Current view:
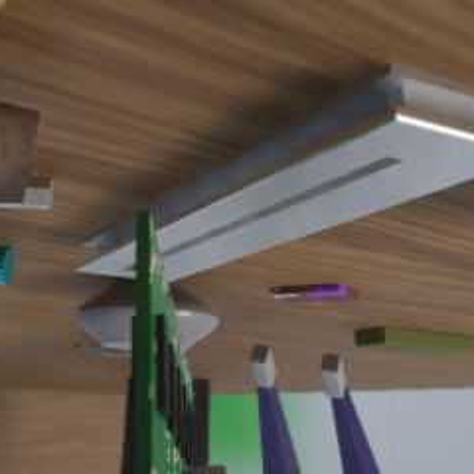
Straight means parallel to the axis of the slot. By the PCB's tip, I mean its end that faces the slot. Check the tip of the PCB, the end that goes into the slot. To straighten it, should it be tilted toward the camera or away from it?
Toward the camera
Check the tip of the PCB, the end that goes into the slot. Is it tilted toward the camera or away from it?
Away from it
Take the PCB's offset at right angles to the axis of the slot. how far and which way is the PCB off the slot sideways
8.4 mm left
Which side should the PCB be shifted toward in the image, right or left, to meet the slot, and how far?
Right, 8.4 mm
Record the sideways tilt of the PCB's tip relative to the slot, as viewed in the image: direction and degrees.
Left, 5°
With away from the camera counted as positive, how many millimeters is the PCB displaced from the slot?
-8.6 mm
